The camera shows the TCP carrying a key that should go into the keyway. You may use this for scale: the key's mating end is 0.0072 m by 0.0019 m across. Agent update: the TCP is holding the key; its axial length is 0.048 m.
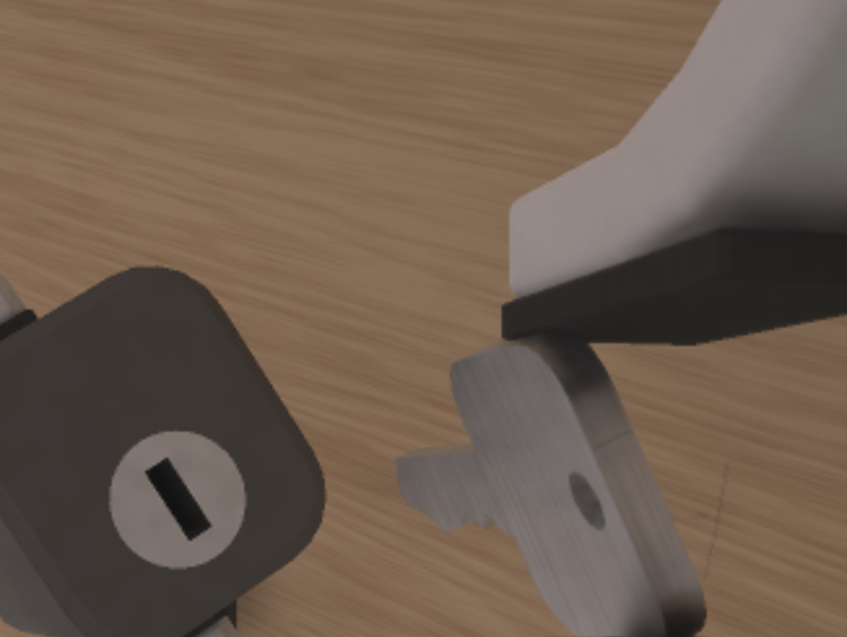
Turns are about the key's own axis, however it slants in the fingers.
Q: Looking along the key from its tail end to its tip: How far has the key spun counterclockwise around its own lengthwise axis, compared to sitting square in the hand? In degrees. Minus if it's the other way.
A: 26
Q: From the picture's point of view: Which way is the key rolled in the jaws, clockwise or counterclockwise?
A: Counterclockwise
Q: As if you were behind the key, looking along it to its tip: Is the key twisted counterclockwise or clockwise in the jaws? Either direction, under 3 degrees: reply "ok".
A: Counterclockwise
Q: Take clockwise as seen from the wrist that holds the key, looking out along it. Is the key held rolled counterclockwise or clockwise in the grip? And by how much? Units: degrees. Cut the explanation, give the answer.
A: Counterclockwise, 26 degrees
